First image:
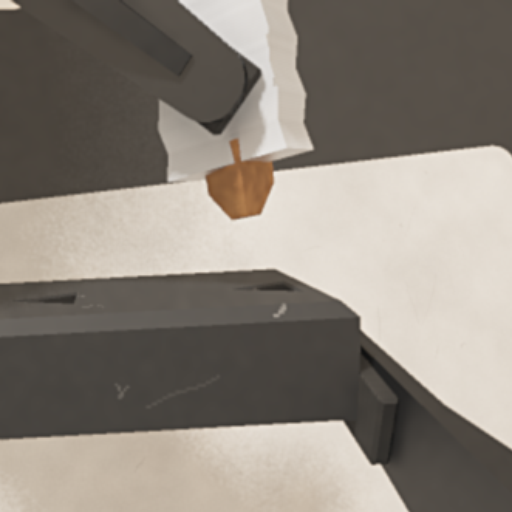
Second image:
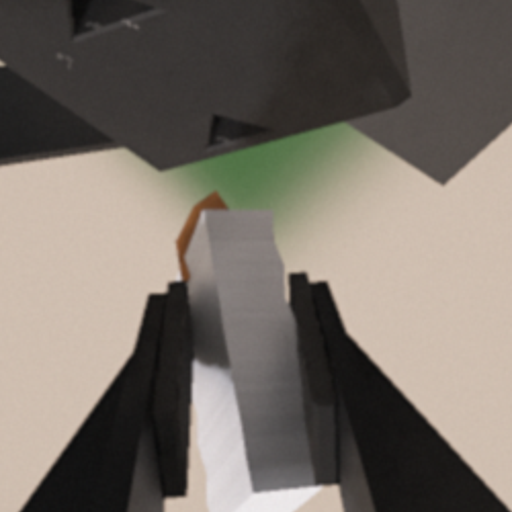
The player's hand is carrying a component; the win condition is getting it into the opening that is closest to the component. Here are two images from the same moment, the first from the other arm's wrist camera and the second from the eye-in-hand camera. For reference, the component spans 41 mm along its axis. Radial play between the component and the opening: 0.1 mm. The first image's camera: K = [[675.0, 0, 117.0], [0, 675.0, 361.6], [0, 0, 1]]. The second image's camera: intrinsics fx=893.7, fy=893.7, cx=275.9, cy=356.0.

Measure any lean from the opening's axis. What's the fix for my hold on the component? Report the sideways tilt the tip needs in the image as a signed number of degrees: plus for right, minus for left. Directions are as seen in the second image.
4°
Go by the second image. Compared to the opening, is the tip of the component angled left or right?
Left.
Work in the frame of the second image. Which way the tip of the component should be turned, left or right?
It should be turned to the right.
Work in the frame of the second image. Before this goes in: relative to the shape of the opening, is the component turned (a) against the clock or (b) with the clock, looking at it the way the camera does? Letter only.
b
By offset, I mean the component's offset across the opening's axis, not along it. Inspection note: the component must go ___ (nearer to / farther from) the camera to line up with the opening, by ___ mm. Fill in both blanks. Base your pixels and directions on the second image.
Farther from, 3.1 mm
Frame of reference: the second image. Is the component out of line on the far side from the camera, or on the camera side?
On the camera side, 3.1 mm.
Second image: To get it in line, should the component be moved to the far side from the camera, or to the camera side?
To the far side from the camera, 3.1 mm.
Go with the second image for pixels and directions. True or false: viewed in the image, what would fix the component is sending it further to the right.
True
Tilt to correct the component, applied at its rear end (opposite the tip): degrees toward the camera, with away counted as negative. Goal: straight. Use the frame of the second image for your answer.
-10°
